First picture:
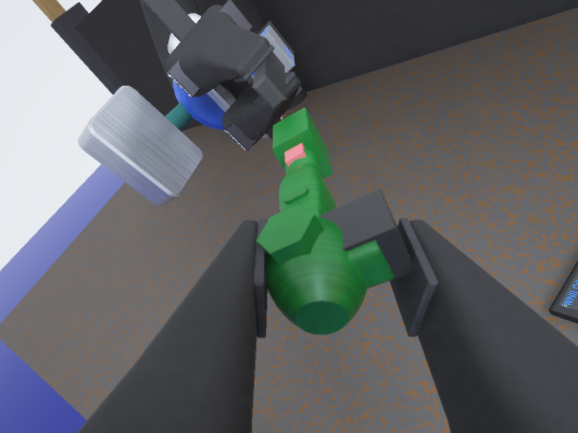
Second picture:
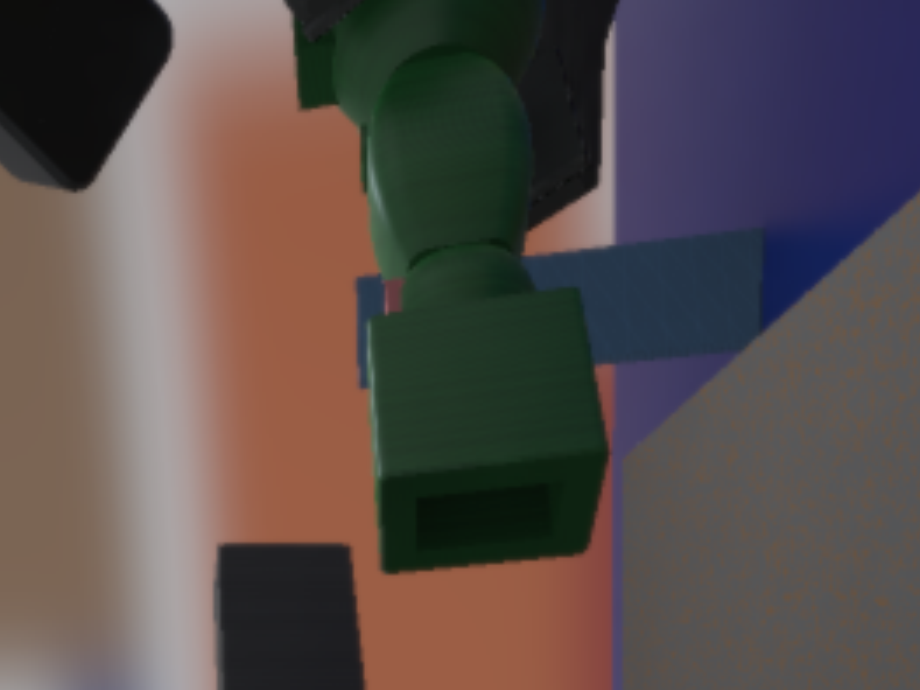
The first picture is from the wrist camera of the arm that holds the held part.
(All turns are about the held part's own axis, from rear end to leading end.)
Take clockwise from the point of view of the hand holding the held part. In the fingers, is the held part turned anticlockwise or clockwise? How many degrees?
Anticlockwise, 30.1°

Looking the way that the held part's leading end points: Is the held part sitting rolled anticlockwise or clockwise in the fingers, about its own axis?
Anticlockwise

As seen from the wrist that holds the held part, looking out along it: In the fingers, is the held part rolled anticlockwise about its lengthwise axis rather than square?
Yes

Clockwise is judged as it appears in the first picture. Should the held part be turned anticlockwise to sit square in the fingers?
No

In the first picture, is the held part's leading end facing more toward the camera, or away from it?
Away
